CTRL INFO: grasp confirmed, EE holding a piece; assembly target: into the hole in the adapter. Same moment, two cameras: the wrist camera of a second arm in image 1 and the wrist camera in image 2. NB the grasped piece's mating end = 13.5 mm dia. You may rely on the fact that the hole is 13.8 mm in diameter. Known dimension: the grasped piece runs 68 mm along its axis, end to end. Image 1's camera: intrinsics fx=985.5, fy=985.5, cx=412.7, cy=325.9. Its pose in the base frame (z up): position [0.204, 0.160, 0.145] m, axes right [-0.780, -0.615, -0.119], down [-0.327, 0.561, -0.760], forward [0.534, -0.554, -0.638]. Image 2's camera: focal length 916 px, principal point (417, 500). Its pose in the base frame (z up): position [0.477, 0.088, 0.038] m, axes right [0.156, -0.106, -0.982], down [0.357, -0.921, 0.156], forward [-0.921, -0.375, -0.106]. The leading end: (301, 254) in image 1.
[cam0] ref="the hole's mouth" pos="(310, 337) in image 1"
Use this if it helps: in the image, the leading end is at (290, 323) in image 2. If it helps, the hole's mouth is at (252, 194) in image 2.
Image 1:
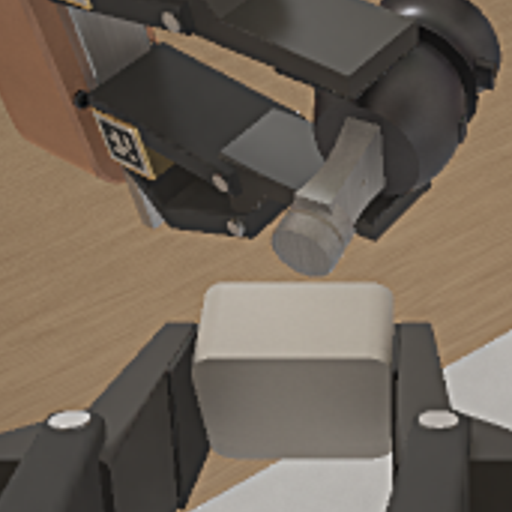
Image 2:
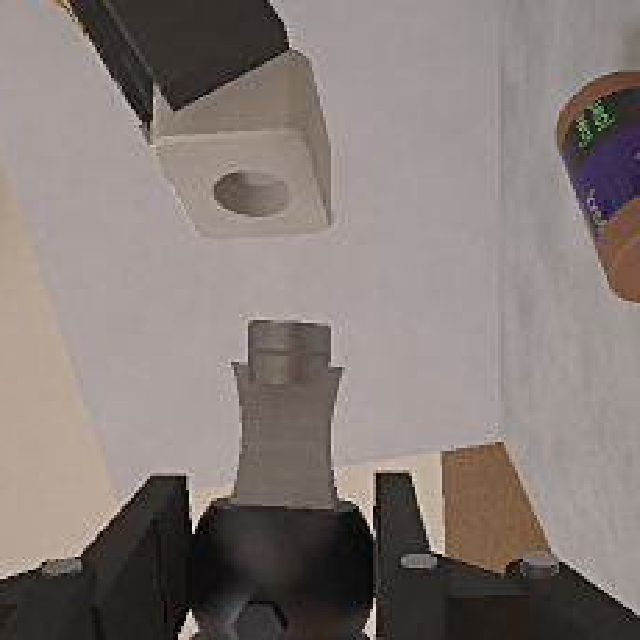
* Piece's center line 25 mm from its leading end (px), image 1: (356, 167)
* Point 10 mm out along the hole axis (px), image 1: (314, 293)
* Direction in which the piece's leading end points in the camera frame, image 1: [-0.40, 0.75, -0.53]
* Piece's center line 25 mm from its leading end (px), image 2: (285, 476)
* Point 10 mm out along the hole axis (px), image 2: (251, 245)
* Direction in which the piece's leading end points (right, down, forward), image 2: [0.05, -0.99, -0.14]
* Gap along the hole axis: 27.5 mm
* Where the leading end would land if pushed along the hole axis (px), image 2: (291, 177)
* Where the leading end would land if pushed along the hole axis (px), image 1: (289, 365)
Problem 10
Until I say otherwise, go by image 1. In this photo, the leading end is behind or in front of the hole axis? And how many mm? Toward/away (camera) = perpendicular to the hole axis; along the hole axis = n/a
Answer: Behind, 8.2 mm
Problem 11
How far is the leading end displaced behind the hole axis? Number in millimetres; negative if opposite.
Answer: +8.2
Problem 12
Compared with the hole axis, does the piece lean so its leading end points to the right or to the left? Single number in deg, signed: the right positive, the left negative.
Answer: -22
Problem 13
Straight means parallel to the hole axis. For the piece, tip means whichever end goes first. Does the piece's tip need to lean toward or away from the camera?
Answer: It needs to lean toward the camera.
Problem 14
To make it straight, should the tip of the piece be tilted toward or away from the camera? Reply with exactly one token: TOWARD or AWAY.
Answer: TOWARD
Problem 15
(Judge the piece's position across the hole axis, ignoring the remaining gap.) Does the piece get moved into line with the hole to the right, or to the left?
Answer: right
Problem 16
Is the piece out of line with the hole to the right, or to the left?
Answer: left
